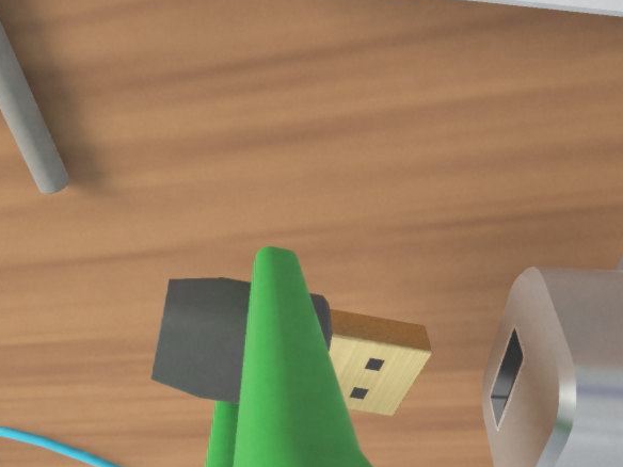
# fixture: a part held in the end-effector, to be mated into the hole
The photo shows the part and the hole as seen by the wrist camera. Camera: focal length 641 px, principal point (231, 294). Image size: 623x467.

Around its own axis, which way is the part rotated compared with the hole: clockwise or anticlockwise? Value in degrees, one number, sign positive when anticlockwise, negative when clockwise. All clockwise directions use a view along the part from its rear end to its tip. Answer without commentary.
0.0

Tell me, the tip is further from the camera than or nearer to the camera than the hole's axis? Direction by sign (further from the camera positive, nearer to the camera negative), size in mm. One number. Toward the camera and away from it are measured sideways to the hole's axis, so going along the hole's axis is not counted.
-0.2

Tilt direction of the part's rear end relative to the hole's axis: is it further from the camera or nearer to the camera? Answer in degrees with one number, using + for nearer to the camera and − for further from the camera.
14.2

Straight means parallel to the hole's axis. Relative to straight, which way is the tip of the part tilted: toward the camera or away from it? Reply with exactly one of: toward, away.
away

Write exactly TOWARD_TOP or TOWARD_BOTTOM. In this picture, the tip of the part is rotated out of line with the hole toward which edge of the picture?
TOWARD_BOTTOM

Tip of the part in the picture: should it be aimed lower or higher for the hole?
higher

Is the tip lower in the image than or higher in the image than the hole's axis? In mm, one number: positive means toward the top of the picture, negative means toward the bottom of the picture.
0.0

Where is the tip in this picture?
(409, 372)

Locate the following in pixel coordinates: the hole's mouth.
(506, 378)

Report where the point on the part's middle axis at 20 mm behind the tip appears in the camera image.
(246, 344)

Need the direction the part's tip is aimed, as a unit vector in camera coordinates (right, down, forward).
[0.98, 0.17, 0.11]

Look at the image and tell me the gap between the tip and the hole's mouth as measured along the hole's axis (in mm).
11.1

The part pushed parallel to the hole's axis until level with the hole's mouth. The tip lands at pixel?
(506, 378)
